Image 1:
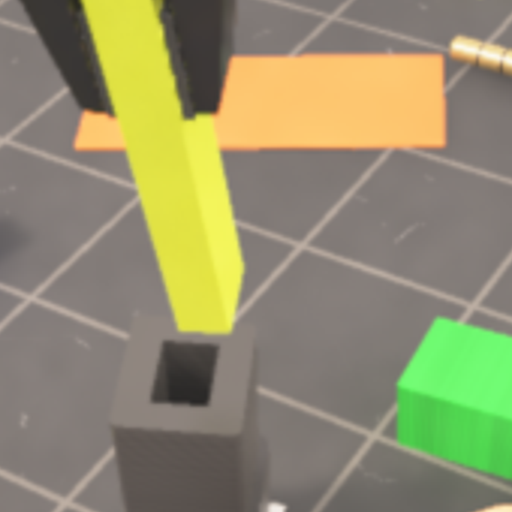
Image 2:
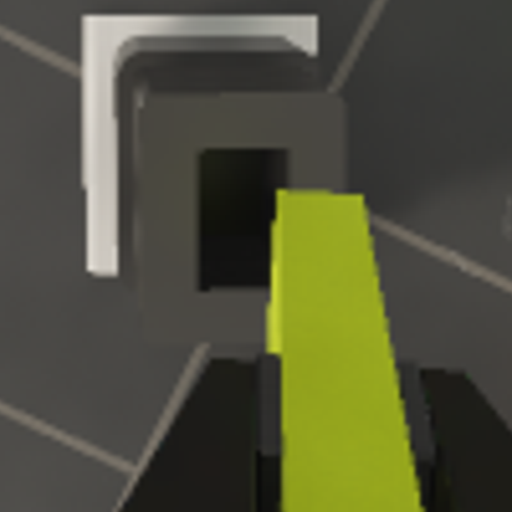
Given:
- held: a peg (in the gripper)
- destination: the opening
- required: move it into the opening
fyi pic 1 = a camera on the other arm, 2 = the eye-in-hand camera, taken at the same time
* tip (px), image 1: [211, 299]
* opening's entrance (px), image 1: [185, 373]
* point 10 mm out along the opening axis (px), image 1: [181, 328]
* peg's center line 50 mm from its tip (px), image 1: [141, 18]
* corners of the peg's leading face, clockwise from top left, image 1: [193, 266], [242, 268], [230, 333], [179, 331]
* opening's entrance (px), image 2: [243, 220]
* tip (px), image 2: [315, 258]
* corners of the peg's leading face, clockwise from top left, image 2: [277, 190], [362, 195], [351, 324], [269, 320]
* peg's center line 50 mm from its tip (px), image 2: [337, 510]
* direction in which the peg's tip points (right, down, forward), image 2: [-0.12, -0.28, 0.95]
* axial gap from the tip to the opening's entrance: 1.72 cm
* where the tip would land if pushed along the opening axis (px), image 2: [292, 224]
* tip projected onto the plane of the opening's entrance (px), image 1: [216, 377]
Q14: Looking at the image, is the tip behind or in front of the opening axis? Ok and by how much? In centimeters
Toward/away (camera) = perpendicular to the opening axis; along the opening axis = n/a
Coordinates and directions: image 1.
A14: in front, 0.15 cm
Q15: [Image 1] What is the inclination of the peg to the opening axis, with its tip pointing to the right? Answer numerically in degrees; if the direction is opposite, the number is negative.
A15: 8
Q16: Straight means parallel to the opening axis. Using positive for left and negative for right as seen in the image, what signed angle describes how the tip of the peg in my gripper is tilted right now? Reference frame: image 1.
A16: -8°
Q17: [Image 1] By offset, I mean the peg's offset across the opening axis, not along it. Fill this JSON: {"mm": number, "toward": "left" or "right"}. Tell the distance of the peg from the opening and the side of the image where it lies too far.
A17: {"mm": 5.2, "toward": "right"}
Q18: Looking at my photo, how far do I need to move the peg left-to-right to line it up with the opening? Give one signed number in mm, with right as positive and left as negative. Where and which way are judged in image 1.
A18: -5.2 mm
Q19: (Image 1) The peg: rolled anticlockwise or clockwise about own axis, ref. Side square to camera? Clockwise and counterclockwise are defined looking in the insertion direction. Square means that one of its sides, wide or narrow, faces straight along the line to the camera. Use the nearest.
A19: clockwise
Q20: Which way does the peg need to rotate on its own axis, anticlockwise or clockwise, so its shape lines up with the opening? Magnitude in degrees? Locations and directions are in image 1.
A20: anticlockwise, 3°
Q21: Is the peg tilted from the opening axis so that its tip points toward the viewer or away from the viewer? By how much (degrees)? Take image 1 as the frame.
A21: away, 7°
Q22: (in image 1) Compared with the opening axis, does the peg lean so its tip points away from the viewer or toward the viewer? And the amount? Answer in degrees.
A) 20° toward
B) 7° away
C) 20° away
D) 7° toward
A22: B
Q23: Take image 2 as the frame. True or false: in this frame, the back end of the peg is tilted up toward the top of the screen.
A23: False
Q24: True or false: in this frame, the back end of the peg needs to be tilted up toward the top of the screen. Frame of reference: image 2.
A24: True
